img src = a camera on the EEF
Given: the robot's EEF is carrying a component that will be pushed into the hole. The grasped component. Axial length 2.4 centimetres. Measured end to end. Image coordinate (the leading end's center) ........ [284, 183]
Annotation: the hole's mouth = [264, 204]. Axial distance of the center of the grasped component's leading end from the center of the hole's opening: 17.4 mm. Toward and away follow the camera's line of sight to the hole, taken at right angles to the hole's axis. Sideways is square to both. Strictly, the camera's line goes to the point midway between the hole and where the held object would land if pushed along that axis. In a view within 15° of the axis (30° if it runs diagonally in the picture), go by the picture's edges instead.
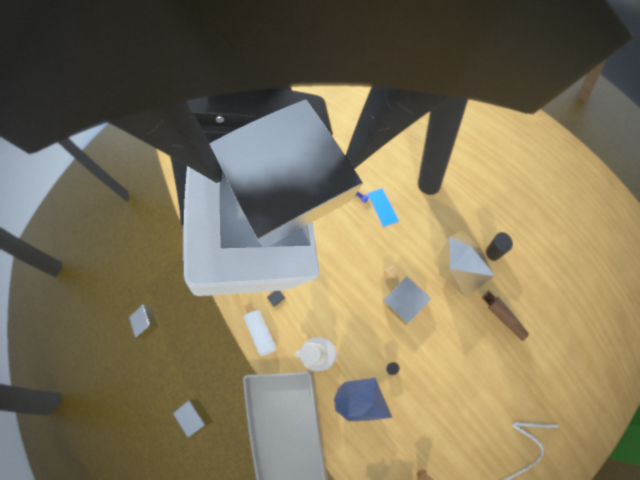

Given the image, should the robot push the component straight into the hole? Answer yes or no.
No. Swing the component's rear end 13° to the right and 16° further from the camera, pivoting on its leading end. Roll it 24° clockwise, as seen from its rear end. Shift the component 3.9 mm to the left and 5.5 mm nearer to the camera. Then push it straight in.
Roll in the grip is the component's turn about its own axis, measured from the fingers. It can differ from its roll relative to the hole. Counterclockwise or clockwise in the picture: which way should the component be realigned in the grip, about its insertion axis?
clockwise
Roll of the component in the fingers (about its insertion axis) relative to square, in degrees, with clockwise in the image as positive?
-24°
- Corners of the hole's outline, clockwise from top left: [220, 164], [300, 169], [310, 245], [220, 248]
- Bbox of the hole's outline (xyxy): [220, 164, 310, 248]
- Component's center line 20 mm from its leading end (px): [283, 165]
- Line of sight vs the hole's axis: 28°
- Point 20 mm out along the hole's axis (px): [273, 185]
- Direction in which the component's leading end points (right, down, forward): [-0.10, 0.15, 0.98]
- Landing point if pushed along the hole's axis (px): [275, 199]
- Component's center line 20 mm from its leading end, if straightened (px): [299, 159]
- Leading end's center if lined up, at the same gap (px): [272, 188]
